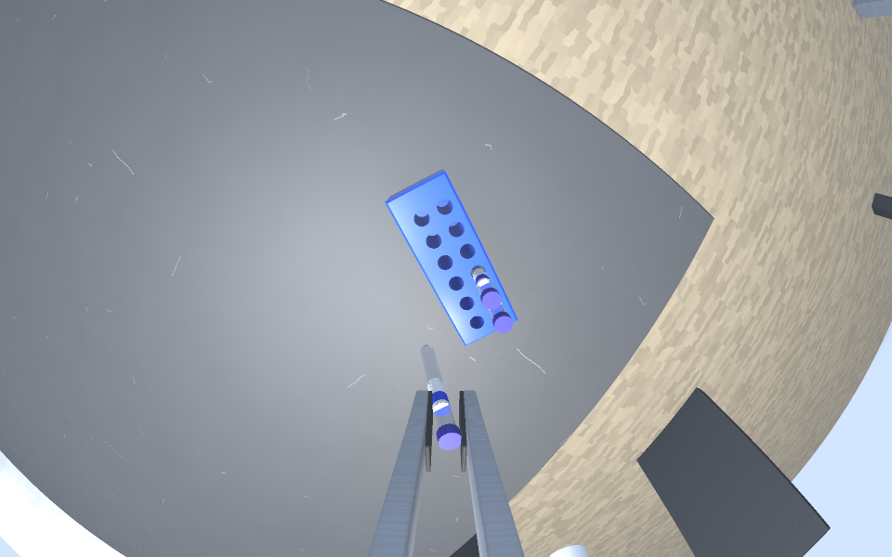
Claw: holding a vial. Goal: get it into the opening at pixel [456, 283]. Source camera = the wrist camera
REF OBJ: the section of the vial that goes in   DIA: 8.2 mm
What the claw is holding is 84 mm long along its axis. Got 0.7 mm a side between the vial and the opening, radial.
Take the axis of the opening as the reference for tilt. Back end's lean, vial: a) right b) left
a

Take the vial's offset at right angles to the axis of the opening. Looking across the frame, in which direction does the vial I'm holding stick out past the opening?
To the left.

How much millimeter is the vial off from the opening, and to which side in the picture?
23.3 mm to the left

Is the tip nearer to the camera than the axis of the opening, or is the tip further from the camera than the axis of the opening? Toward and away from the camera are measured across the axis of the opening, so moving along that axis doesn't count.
further

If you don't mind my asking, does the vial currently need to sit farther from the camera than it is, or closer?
closer
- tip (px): (425,345)
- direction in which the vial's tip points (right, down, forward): [-0.17, -0.31, 0.94]
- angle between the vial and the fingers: 10 degrees
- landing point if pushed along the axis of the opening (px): (425,331)
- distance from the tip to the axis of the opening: 0.0385 m
